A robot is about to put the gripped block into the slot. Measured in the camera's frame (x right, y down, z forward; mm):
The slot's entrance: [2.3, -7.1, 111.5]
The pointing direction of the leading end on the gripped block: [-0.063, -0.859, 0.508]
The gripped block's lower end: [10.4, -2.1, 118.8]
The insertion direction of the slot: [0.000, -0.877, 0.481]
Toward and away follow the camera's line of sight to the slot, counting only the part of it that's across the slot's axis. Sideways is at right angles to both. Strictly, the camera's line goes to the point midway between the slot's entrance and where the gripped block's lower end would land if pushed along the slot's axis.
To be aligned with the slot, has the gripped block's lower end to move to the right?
no
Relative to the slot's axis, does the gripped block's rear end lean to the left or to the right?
right
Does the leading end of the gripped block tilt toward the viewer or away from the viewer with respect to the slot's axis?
away
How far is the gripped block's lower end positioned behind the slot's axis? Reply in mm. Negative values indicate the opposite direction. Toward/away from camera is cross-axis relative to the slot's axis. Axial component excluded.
9.3
